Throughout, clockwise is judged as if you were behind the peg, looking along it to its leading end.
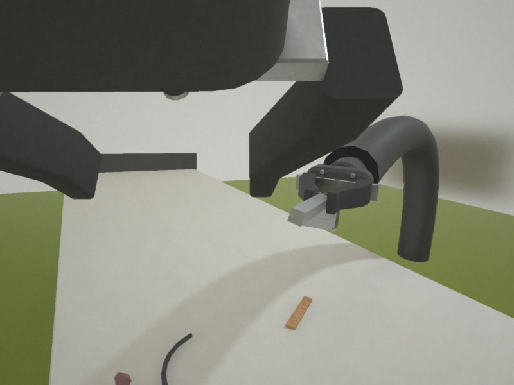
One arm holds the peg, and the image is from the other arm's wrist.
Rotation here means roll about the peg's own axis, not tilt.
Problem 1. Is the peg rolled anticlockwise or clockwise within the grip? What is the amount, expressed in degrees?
14° anticlockwise
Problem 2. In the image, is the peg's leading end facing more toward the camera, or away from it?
Toward
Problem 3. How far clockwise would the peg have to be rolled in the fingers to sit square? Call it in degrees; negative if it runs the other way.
14
